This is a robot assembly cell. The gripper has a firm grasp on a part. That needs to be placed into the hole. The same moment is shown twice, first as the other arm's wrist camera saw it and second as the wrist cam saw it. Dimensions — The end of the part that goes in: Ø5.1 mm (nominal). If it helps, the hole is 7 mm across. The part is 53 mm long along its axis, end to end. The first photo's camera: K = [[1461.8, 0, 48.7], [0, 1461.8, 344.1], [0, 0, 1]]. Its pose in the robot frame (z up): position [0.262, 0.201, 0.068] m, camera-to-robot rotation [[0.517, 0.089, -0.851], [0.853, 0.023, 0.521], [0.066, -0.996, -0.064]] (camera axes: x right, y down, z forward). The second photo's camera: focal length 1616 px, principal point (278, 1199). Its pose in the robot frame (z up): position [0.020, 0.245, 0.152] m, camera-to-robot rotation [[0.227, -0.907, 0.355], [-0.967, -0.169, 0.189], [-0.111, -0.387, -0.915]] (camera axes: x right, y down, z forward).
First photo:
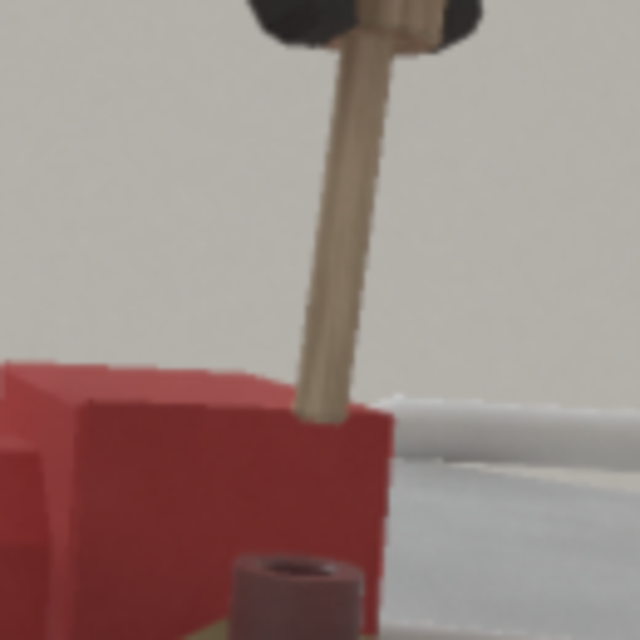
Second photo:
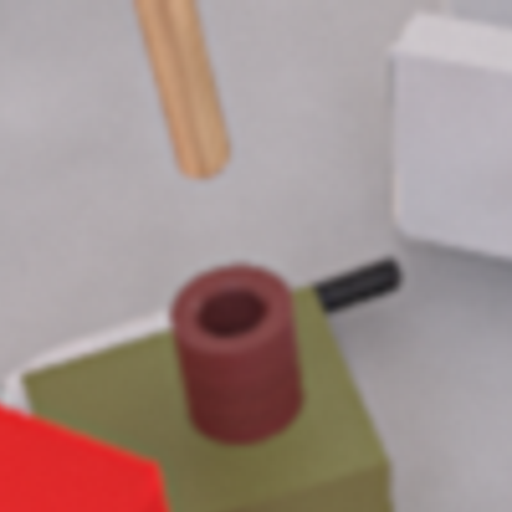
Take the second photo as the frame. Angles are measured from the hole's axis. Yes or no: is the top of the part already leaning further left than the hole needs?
yes

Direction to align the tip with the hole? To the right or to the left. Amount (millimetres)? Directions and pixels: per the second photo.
right, 0.2 mm
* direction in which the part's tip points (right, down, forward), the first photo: [-0.13, 0.99, -0.01]
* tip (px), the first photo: (318, 422)
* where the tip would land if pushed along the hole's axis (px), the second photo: (228, 302)
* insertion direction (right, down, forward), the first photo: [-0.07, 1.00, 0.06]
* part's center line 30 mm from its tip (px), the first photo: (359, 109)
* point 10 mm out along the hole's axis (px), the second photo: (216, 213)
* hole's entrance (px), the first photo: (298, 566)
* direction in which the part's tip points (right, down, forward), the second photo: [0.20, 0.38, 0.90]
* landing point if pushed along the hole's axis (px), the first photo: (307, 568)
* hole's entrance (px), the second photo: (231, 308)
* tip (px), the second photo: (206, 166)
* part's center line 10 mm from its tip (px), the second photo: (178, 56)

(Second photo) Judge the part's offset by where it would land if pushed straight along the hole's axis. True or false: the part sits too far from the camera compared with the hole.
True
